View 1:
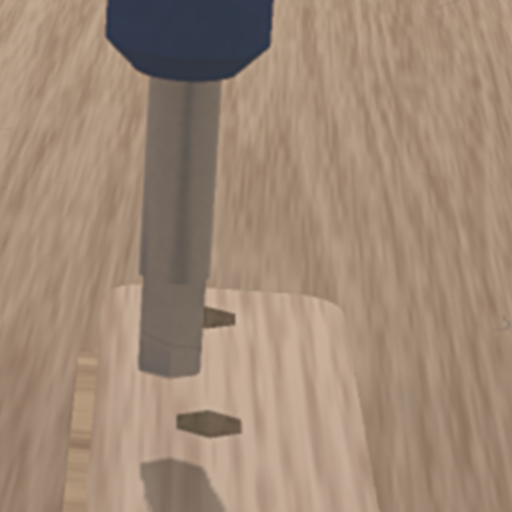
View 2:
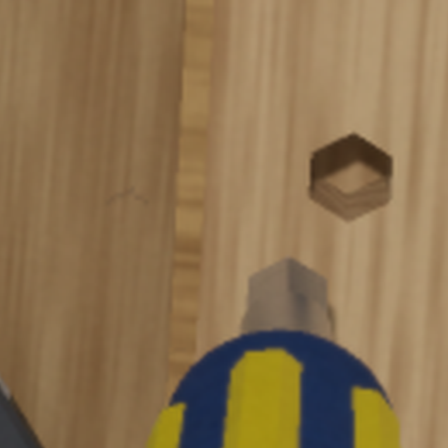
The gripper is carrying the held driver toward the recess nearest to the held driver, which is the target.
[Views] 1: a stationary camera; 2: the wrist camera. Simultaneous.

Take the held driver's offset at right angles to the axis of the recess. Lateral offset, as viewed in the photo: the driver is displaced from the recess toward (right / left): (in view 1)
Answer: Left
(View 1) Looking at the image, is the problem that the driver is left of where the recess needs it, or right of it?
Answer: It's left of it.
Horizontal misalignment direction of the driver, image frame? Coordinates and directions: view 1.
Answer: left
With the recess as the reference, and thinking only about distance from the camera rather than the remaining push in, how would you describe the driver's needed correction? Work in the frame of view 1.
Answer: Further from the camera
